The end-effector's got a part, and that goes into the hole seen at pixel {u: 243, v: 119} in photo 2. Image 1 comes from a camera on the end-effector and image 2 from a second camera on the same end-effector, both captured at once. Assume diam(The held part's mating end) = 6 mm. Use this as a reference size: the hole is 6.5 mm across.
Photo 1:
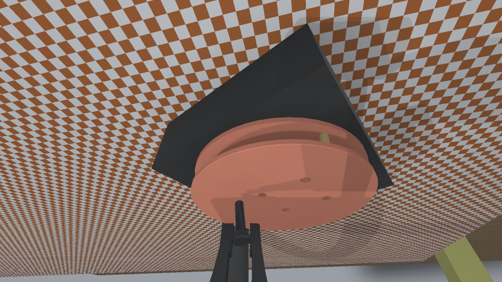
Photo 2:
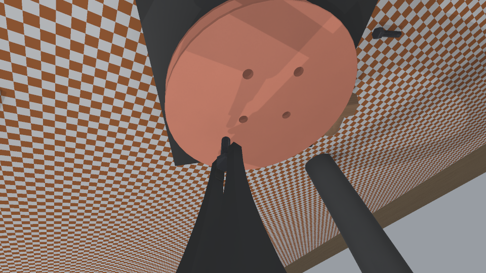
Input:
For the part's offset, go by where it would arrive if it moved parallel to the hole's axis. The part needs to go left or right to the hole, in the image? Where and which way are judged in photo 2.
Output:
Right
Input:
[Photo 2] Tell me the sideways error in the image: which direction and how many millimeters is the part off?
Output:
Left, 15.6 mm
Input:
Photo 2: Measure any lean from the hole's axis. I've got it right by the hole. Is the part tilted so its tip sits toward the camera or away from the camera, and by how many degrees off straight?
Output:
Tip away from the camera, 18°
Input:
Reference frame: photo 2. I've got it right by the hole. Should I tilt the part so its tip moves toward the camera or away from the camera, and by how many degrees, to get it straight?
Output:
Tip toward the camera, 18°
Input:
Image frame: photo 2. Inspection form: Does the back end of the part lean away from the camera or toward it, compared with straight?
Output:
The back end leans 18° toward the camera.
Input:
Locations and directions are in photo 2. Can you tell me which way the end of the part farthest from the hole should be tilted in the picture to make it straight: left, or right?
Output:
Right
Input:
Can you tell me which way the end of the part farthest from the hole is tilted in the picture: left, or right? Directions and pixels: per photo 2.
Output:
Left
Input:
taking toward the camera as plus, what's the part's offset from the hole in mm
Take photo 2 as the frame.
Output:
-5.6 mm
